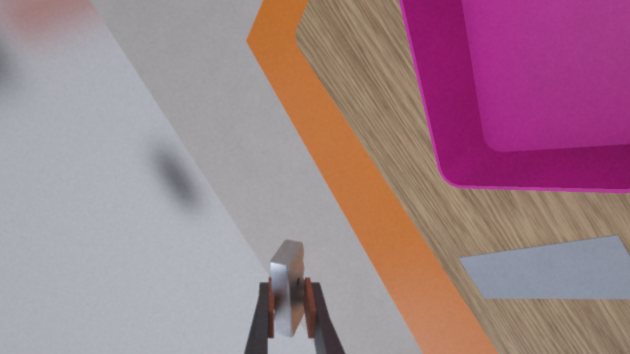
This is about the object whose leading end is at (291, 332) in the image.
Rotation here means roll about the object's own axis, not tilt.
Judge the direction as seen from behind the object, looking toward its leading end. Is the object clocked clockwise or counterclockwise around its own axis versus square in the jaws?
Clockwise

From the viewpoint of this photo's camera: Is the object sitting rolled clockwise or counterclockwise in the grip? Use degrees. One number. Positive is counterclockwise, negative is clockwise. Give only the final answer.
-23

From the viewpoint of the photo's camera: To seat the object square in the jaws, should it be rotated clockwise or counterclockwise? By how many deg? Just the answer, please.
Counterclockwise, 23°
